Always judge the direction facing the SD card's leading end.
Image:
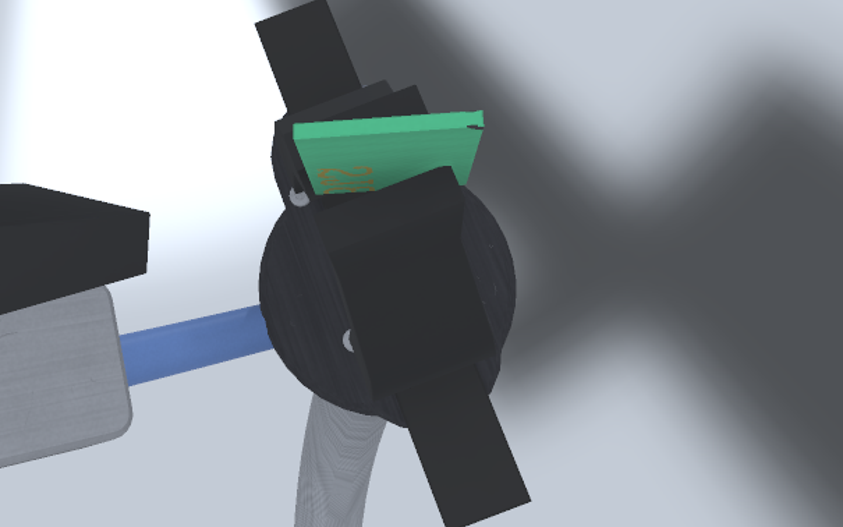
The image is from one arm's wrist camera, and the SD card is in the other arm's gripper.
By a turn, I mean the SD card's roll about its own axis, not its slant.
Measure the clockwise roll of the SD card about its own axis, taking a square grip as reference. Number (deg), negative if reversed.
+18
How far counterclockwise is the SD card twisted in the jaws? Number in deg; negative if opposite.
-18
